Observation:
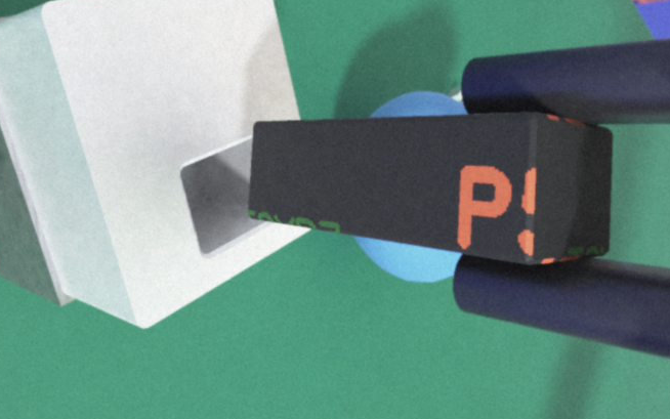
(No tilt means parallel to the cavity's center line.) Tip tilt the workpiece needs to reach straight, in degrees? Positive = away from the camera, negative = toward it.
-2°
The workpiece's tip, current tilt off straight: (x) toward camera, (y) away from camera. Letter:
y
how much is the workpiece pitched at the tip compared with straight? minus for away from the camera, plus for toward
-2°
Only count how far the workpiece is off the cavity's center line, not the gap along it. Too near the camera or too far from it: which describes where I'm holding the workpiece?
Too far from it.
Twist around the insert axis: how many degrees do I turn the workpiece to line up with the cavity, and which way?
22°, counterclockwise
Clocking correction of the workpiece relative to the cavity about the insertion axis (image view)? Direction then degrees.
CCW 22 deg
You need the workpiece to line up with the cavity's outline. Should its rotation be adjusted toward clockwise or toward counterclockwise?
It should be adjusted toward counterclockwise.
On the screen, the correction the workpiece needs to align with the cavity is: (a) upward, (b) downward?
(b) downward
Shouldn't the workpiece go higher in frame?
No
